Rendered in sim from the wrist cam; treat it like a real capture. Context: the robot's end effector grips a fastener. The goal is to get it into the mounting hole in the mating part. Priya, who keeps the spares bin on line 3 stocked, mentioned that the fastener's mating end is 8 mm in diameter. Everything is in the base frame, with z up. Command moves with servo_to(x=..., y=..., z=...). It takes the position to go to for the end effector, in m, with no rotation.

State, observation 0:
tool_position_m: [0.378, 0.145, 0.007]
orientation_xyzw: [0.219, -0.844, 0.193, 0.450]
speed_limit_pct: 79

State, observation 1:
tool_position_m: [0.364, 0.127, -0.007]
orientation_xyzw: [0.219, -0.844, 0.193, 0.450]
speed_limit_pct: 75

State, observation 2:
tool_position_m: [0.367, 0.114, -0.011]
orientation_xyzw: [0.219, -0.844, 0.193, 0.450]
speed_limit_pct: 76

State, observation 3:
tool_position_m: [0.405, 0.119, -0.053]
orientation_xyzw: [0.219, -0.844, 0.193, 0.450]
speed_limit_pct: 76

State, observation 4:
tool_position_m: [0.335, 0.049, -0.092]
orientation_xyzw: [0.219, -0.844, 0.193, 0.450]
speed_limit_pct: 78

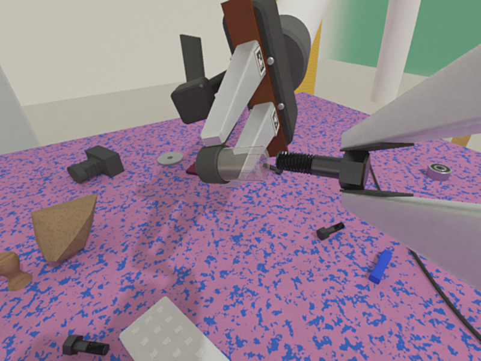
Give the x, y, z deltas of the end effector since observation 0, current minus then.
[-0.043, -0.096, -0.099]

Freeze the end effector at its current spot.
servo_to(x=0.335, y=0.049, z=-0.092)
